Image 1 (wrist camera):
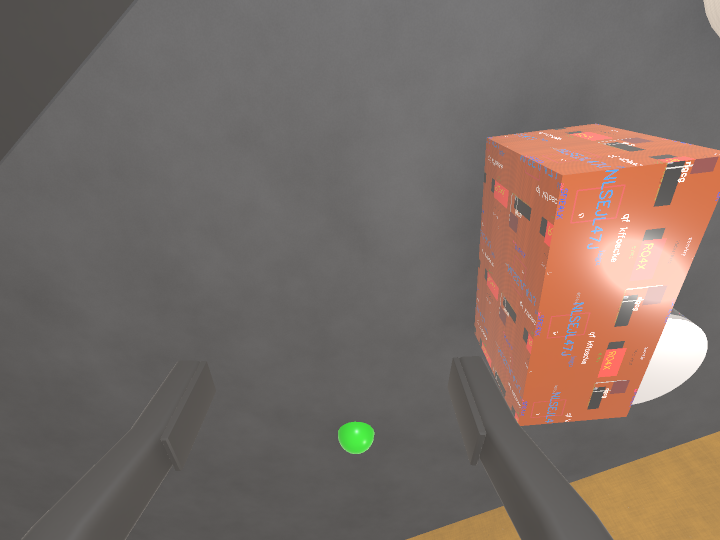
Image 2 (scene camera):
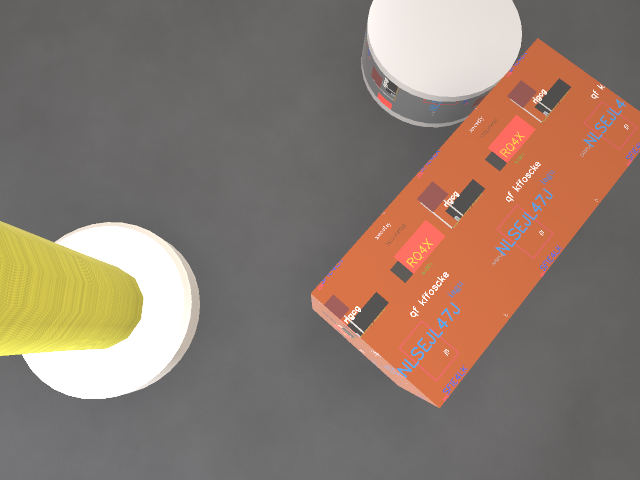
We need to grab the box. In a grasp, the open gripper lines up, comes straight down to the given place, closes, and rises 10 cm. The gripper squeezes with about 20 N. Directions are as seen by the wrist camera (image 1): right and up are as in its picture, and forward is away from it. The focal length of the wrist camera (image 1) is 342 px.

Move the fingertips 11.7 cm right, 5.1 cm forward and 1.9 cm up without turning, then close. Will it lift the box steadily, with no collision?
Yes

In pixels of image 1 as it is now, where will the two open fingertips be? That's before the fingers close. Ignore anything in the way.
[471, 311] and [641, 308]
